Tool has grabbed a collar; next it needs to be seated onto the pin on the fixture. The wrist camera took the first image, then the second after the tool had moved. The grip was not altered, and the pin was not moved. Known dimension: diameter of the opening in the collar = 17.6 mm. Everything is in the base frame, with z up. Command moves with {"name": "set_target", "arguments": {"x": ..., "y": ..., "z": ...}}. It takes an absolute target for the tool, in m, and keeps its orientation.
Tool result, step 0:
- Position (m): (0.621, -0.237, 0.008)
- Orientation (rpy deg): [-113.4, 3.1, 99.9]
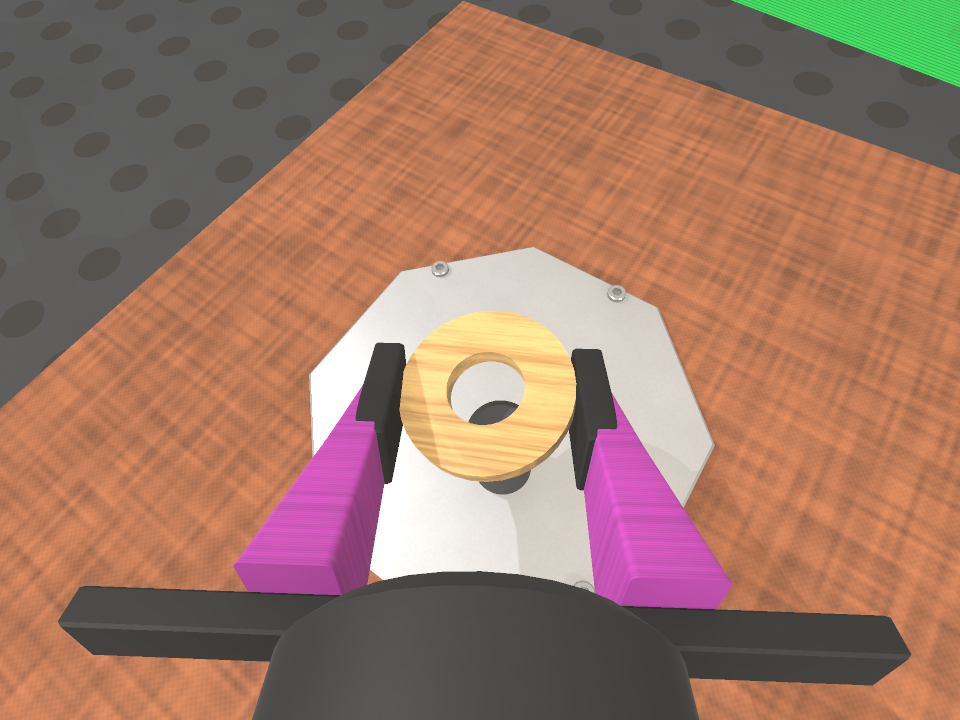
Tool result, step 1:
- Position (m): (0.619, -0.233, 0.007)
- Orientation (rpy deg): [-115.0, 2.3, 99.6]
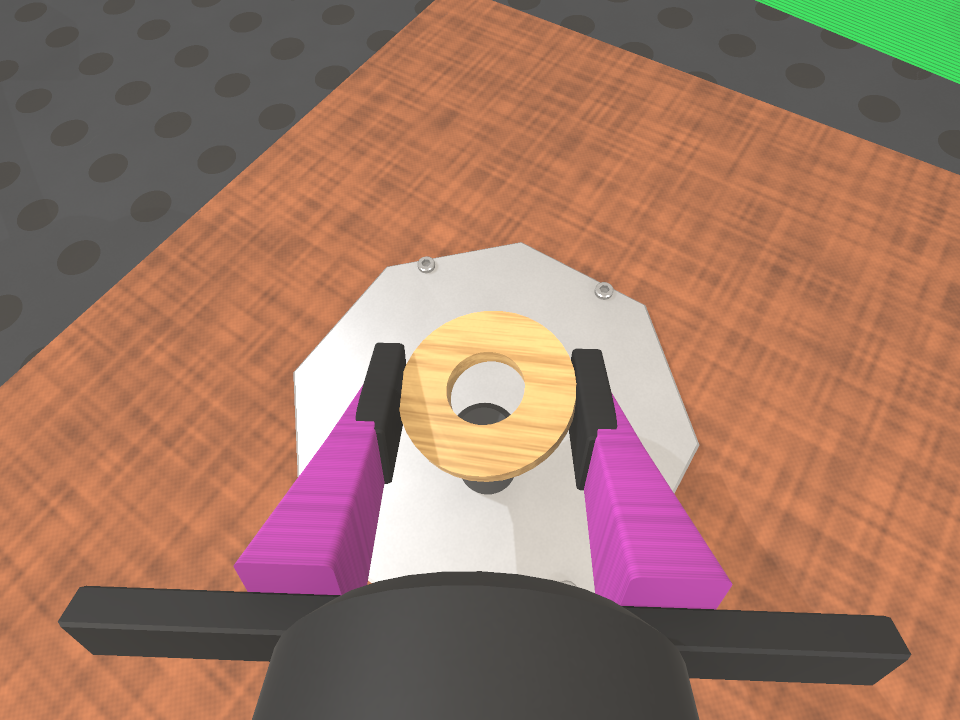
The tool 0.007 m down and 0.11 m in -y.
{"name": "set_target", "arguments": {"x": 0.619, "y": -0.343, "z": 0.000}}
